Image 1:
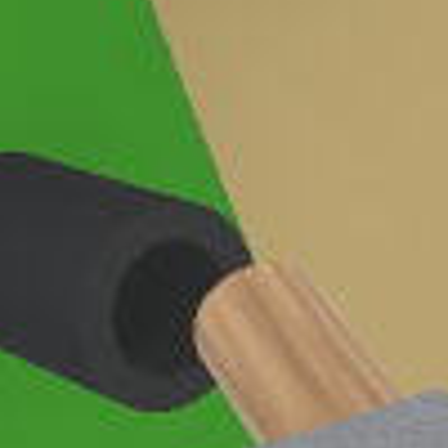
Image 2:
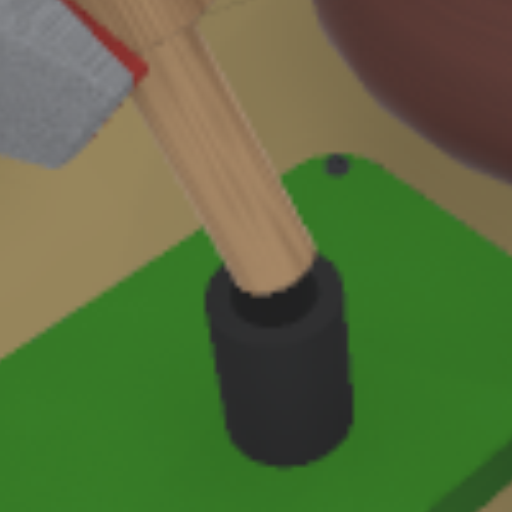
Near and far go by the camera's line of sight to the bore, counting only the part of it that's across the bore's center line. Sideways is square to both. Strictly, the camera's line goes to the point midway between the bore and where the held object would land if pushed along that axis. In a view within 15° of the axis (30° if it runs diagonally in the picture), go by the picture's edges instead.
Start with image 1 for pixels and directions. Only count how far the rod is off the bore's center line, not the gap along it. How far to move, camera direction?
2.5 mm toward the camera.
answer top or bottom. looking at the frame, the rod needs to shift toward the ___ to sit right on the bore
bottom
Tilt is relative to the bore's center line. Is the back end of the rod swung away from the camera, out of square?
No
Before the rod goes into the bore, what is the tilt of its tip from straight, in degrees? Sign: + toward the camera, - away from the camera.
-10°
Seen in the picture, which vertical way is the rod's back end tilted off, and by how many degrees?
Down, 22°
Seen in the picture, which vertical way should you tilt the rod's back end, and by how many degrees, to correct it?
Up, 22°
